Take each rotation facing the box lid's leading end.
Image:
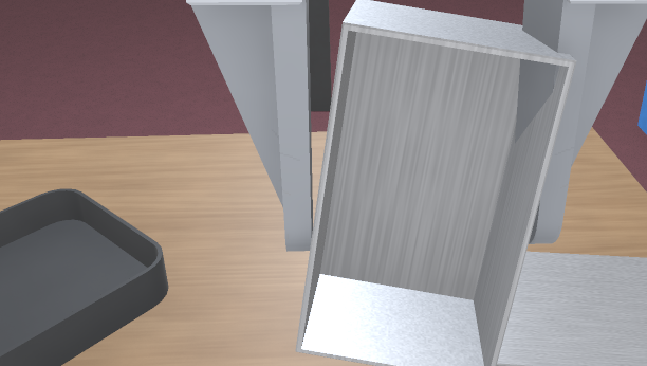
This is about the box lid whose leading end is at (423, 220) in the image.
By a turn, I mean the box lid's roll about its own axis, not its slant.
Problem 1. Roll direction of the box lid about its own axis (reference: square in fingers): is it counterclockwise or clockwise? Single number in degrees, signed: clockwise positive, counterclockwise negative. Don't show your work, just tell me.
9
